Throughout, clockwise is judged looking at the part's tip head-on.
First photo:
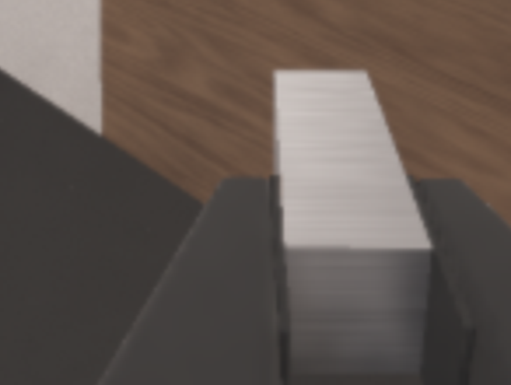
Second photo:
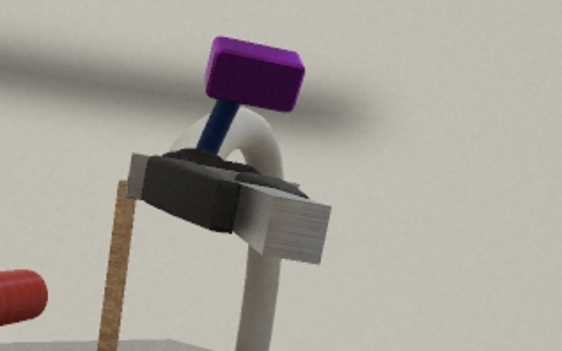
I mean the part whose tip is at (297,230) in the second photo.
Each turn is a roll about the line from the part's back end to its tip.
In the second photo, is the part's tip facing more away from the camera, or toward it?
Toward
